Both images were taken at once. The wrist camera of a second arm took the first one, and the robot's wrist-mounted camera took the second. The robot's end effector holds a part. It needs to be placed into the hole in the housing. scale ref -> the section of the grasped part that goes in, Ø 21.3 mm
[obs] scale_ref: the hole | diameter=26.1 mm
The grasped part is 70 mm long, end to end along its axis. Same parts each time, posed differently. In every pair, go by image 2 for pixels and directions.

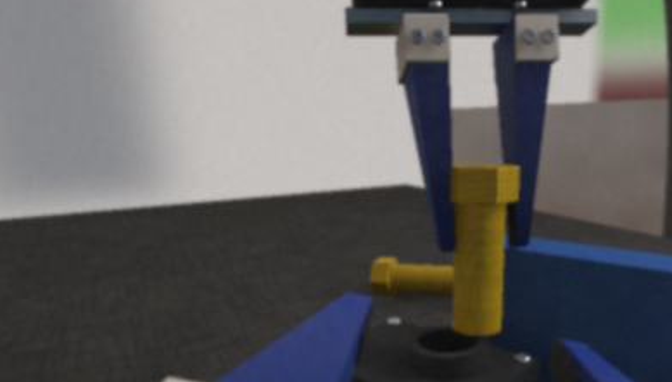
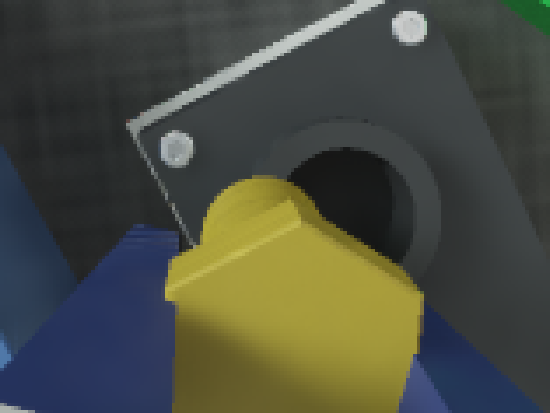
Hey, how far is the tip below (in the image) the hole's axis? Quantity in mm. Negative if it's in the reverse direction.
2.4
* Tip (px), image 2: (262, 236)
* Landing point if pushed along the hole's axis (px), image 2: (261, 233)
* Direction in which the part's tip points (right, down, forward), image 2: [-0.01, -0.15, 0.99]

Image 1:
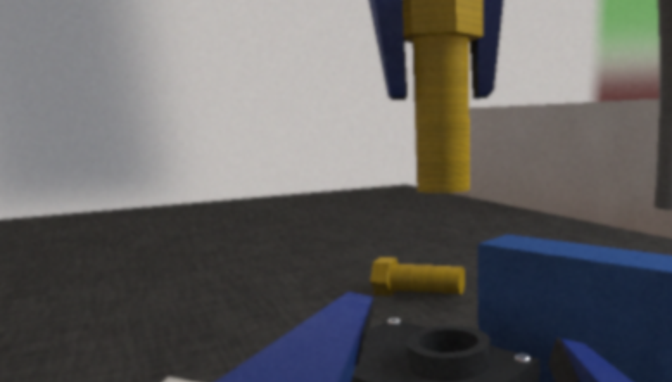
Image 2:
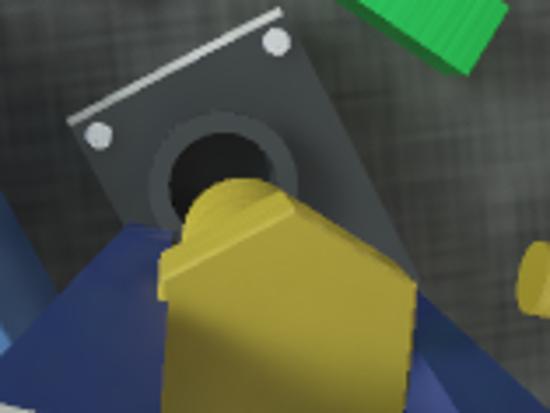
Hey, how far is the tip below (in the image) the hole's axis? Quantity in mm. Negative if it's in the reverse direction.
2.2
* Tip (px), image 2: (243, 238)
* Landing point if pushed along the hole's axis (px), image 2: (222, 196)
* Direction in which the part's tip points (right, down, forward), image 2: [-0.04, -0.13, 0.99]

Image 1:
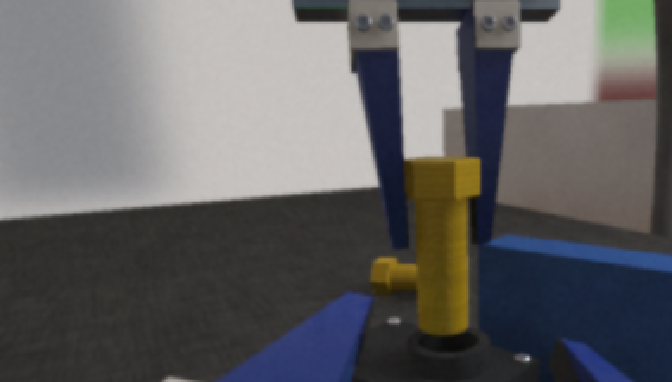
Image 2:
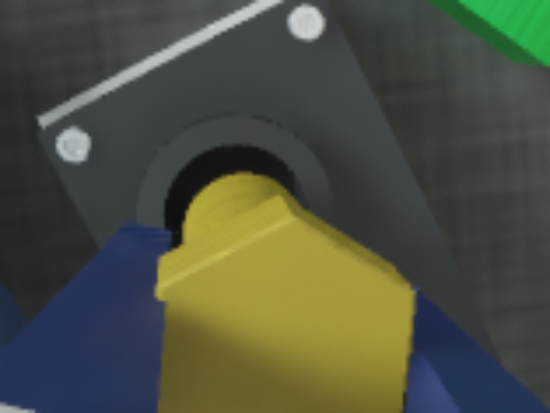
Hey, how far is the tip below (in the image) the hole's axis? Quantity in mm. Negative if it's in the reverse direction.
2.0
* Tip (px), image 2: (244, 233)
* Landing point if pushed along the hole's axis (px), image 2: (242, 226)
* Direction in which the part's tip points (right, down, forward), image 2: [-0.04, -0.16, 0.99]

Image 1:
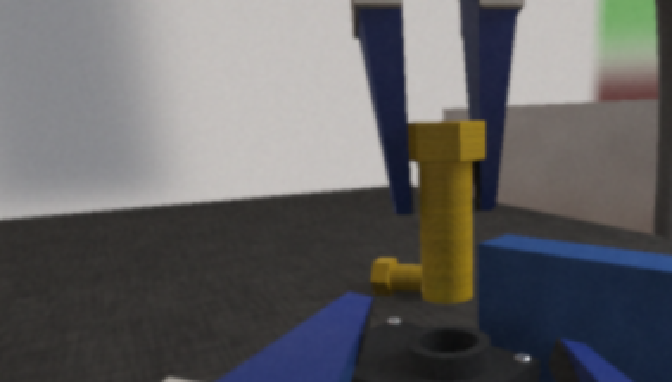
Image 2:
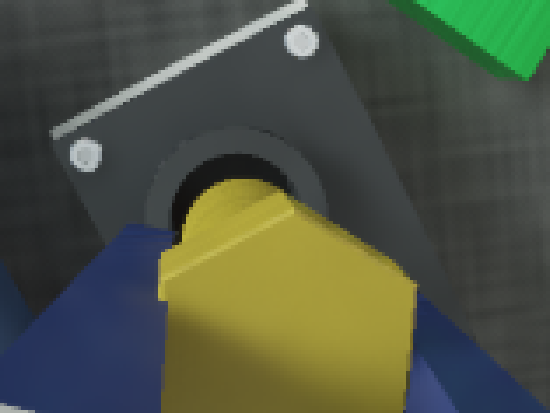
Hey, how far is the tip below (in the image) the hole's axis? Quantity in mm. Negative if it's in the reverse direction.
0.0
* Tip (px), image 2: (243, 238)
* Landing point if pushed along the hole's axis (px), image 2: (236, 219)
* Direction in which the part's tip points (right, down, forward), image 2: [-0.04, -0.13, 0.99]

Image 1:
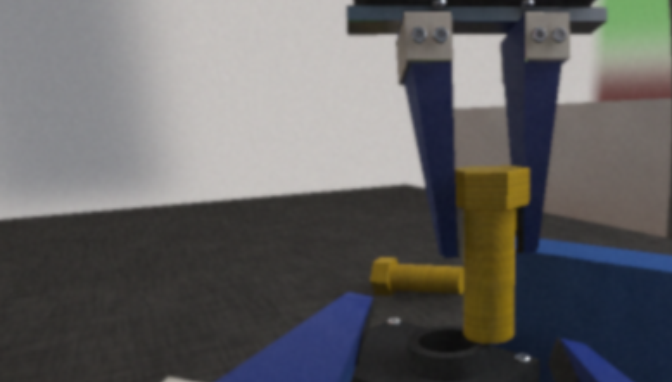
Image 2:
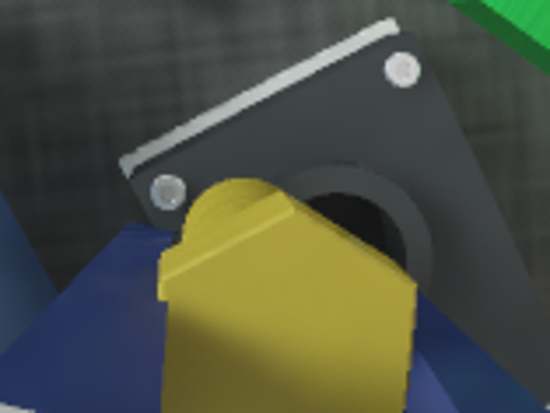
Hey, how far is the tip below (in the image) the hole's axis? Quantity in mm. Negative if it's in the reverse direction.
-5.4
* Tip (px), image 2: (243, 238)
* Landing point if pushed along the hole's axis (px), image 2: (242, 236)
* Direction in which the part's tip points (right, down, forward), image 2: [-0.04, -0.13, 0.99]

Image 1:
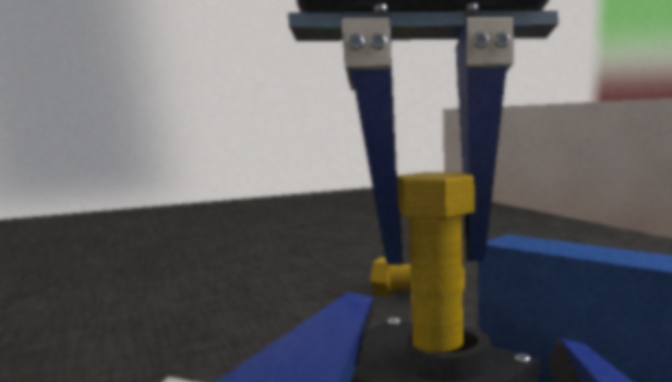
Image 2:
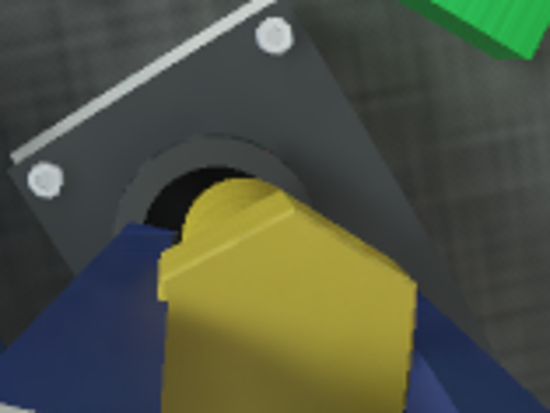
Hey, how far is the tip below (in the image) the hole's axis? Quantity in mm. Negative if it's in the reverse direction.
-0.4
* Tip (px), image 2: (243, 238)
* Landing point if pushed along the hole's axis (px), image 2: (243, 237)
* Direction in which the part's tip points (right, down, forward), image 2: [-0.04, -0.13, 0.99]
